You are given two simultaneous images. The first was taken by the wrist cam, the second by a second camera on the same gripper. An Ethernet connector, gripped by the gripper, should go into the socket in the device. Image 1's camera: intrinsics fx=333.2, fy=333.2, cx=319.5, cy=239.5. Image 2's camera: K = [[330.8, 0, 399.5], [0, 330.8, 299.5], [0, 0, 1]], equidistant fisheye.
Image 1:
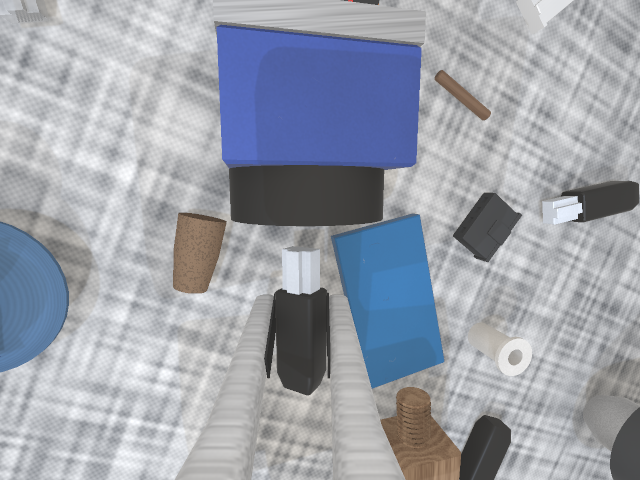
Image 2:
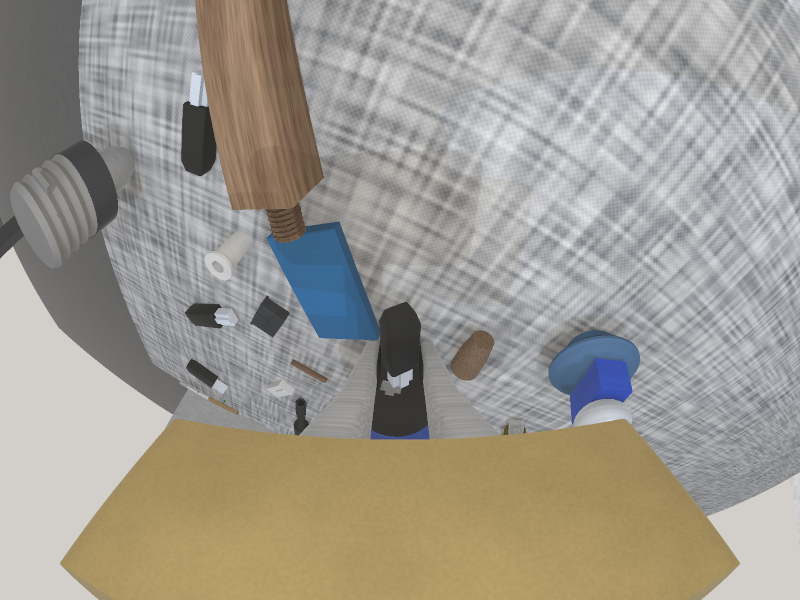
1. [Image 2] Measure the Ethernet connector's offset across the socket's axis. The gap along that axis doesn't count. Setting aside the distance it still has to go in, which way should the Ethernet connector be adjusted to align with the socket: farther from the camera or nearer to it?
Farther

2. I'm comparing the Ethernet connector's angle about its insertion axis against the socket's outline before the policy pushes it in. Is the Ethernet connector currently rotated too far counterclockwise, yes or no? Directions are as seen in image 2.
Yes.

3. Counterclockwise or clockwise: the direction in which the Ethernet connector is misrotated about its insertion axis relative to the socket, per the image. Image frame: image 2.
counterclockwise

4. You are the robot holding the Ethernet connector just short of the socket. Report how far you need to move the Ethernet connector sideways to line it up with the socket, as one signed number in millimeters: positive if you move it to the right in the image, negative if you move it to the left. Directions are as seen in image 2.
-4.9 mm

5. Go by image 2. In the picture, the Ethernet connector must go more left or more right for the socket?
More left

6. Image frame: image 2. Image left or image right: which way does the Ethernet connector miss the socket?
Image right
